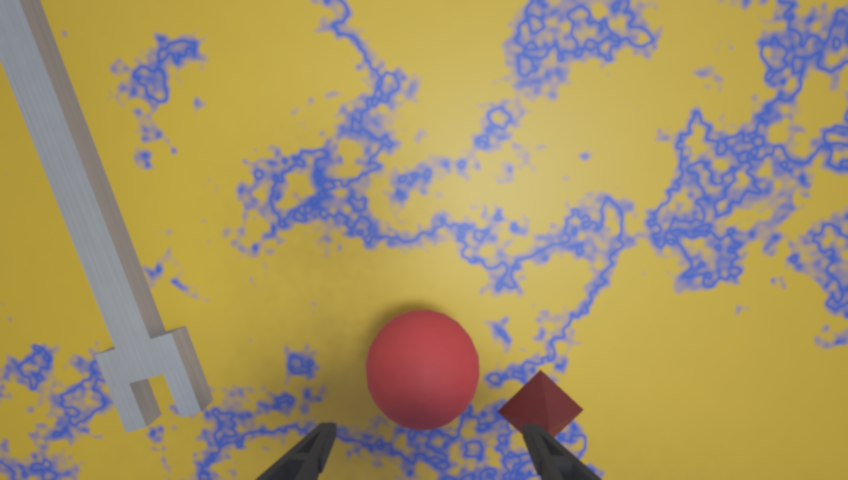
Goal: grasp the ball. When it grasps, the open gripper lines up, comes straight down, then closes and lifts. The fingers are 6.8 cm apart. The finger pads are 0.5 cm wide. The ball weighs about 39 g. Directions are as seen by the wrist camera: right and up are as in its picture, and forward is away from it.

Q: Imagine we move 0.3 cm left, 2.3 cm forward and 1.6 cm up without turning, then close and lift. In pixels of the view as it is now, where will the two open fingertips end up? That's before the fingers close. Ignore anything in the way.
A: (343, 365) and (502, 366)

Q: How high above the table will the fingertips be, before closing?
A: 3.0 cm

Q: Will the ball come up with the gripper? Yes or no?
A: Yes
